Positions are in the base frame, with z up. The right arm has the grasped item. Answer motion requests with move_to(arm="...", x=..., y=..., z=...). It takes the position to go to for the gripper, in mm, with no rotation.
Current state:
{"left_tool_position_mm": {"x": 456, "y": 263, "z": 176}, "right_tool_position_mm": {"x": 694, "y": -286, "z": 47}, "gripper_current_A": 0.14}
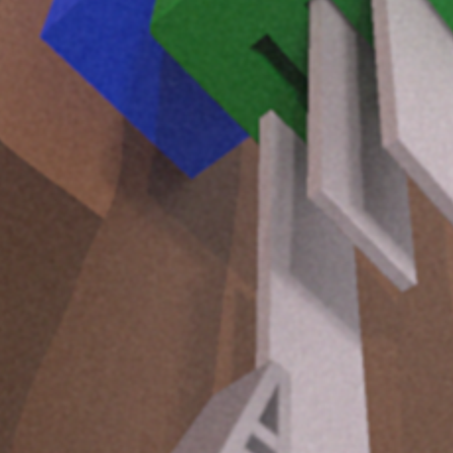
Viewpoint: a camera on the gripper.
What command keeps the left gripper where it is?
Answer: move_to(arm="left", x=456, y=263, z=176)
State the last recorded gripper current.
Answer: 0.14 A
